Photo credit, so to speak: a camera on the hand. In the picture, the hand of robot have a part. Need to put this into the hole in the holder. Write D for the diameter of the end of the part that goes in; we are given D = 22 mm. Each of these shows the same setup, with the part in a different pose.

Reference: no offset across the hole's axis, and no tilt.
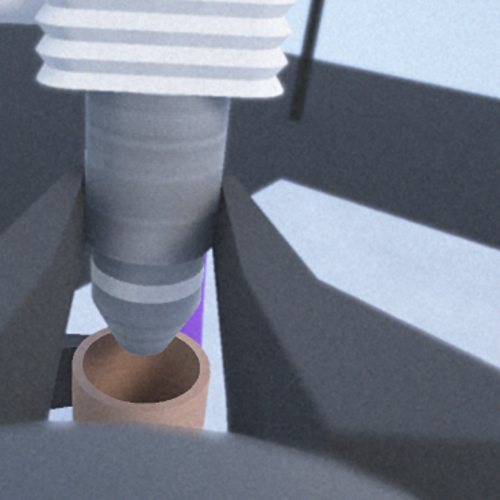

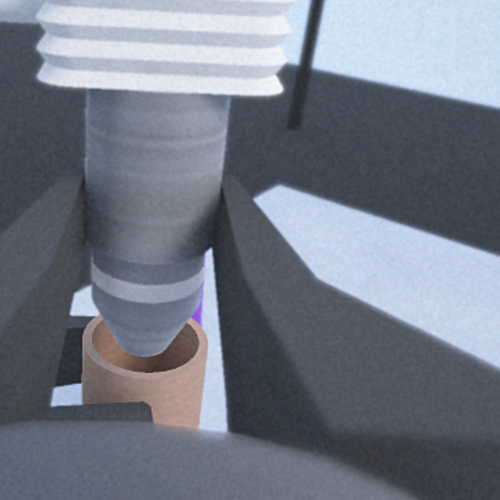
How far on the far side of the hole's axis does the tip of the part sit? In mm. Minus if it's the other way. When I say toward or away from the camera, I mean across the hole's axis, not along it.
-14.0

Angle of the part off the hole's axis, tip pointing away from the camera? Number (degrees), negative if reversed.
0

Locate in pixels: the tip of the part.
x=142, y=340

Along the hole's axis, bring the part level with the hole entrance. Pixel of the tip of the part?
x=140, y=376

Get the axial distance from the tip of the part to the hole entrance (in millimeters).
9.4

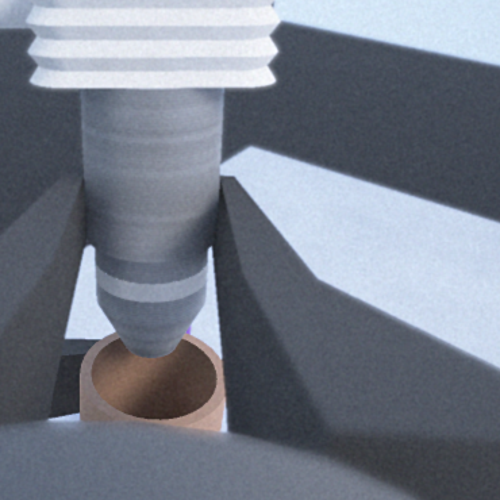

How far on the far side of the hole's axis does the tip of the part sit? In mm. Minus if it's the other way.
7.0

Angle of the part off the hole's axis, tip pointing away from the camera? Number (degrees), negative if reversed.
-5

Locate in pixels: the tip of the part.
x=151, y=342

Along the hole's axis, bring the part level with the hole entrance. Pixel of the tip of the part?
x=150, y=348

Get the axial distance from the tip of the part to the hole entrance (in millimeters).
1.6

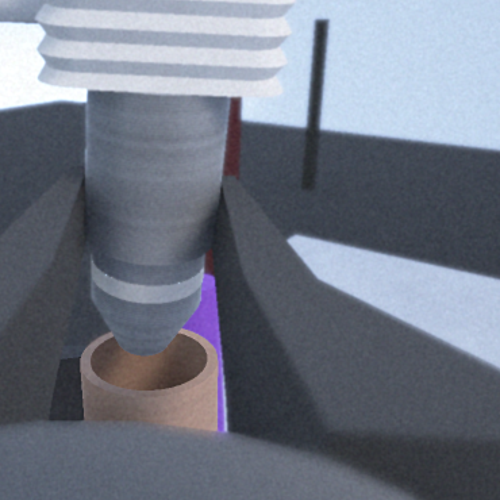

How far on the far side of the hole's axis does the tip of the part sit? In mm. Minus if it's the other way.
-1.8

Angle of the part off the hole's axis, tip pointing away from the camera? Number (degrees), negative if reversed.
8

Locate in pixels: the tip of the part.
x=143, y=340

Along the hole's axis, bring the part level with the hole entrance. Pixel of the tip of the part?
x=143, y=361

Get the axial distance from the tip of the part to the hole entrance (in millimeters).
5.2

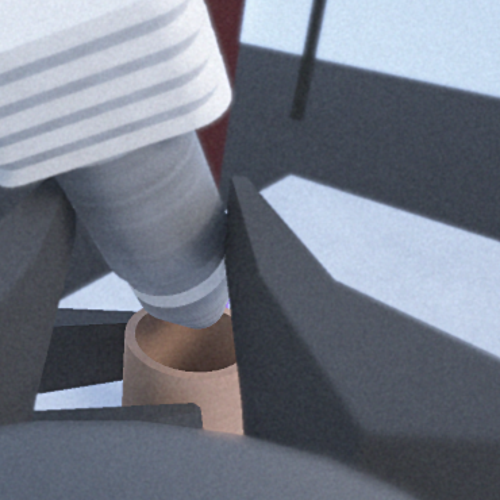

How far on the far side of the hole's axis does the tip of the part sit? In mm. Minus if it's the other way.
2.8

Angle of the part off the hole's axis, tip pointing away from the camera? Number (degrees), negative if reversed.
22

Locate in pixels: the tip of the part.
x=201, y=308

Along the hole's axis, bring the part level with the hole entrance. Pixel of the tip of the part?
x=199, y=328

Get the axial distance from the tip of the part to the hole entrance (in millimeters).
5.4

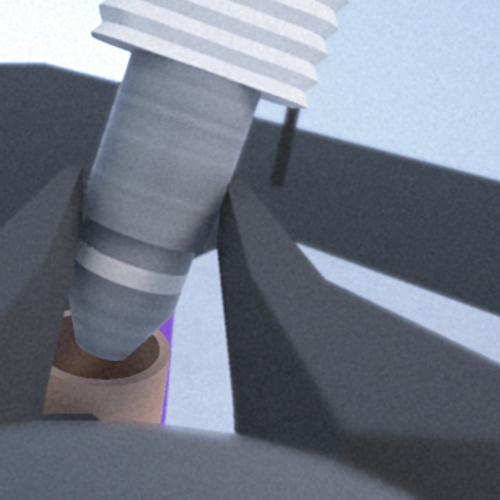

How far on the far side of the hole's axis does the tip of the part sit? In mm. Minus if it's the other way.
-5.1

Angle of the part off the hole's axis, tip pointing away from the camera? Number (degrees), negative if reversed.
-10

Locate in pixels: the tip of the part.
x=101, y=347

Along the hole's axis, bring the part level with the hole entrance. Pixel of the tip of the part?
x=100, y=357

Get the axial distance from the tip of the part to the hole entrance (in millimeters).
2.3

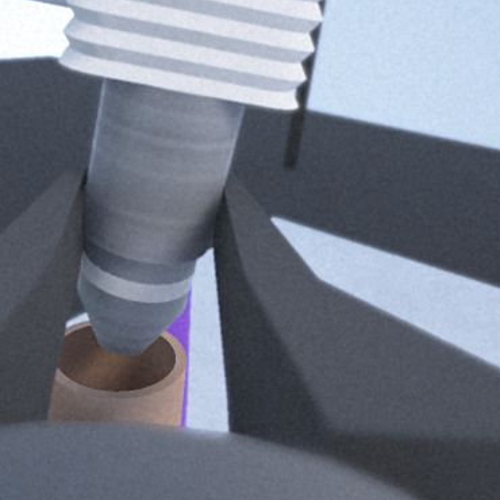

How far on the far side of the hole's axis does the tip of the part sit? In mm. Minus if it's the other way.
1.4

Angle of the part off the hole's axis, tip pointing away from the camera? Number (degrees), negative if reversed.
3

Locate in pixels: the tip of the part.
x=122, y=340

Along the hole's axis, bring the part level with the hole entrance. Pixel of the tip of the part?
x=121, y=350

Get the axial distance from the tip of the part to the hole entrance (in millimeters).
2.6

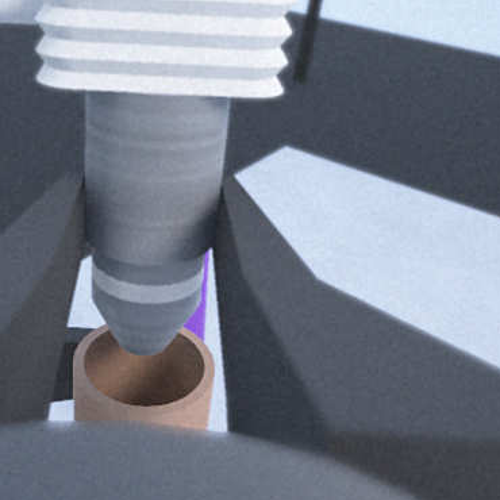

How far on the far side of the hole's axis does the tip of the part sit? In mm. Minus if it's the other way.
3.1

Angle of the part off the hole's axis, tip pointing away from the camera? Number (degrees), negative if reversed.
-3

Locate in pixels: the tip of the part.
x=143, y=340

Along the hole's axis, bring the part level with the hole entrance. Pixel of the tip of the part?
x=142, y=351

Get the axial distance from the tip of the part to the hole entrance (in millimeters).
3.1
